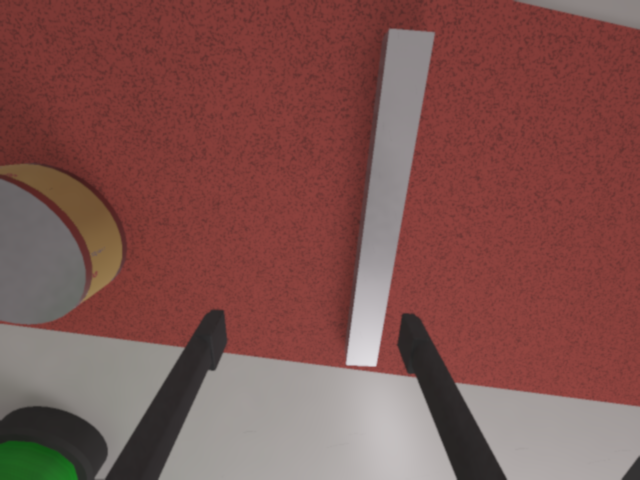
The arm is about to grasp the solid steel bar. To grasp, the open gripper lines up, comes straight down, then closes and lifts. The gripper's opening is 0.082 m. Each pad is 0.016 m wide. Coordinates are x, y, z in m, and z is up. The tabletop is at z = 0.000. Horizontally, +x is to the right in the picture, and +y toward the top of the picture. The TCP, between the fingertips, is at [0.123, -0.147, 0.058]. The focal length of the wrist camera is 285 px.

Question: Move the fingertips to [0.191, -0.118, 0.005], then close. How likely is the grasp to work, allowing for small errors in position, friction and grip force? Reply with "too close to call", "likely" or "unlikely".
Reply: too close to call

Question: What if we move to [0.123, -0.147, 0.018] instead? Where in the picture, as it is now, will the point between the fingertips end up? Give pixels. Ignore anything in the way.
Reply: [314, 285]

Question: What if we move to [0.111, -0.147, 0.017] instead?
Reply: [294, 284]

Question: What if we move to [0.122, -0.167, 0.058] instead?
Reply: [312, 359]

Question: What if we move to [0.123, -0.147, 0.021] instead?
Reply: [314, 287]

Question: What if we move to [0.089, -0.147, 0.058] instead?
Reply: [241, 328]
